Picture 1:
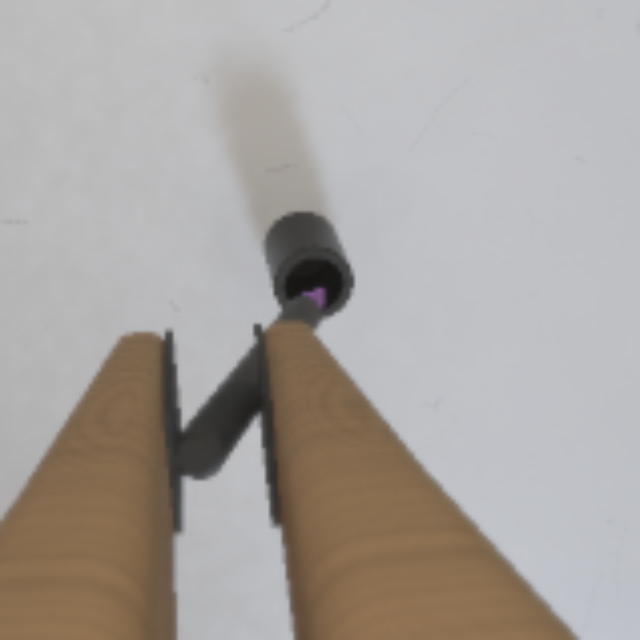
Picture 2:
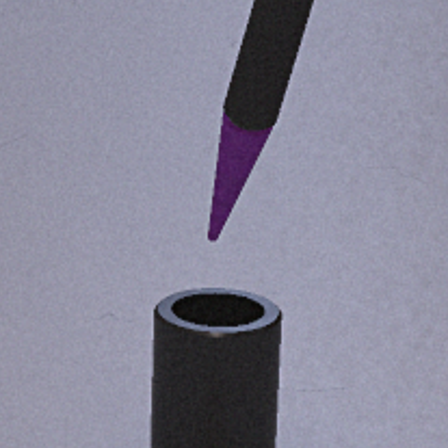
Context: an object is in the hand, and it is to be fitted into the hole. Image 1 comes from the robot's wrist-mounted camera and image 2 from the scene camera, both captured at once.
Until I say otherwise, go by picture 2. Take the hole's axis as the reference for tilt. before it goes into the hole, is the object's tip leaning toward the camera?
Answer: no
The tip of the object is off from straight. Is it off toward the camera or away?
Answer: away
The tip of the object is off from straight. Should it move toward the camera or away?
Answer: toward
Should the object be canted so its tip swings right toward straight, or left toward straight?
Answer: Right
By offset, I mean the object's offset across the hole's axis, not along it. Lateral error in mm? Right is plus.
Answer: -1.0 mm
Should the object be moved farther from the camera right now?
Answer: Yes
